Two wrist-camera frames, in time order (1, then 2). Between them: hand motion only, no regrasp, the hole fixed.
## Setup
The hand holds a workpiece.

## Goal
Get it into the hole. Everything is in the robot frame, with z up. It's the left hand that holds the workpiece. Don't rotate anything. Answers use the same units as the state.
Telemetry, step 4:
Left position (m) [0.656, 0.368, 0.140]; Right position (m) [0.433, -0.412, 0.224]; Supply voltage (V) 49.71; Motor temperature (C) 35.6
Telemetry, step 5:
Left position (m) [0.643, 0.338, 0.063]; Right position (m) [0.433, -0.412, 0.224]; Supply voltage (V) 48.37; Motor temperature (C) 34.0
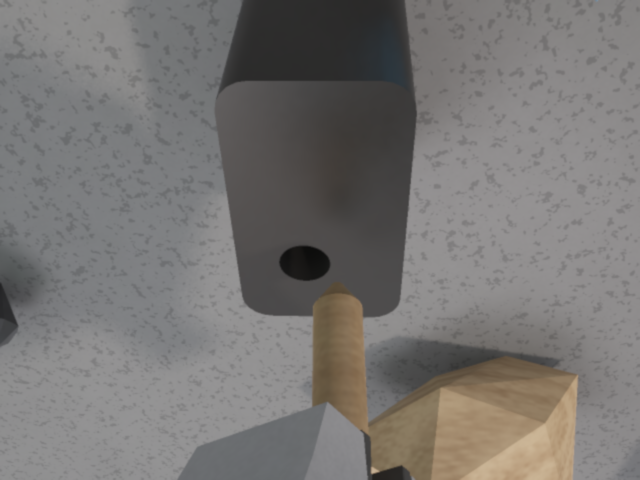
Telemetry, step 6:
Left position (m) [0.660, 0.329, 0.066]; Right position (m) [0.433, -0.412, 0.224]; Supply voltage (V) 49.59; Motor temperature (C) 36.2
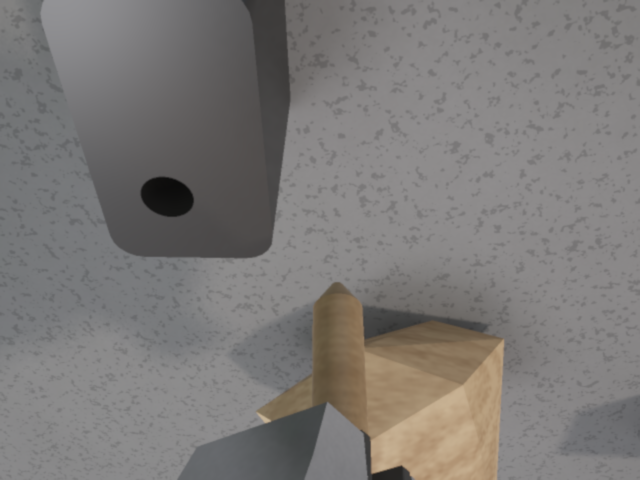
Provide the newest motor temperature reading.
36.2 C
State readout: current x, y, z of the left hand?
[0.660, 0.329, 0.066]
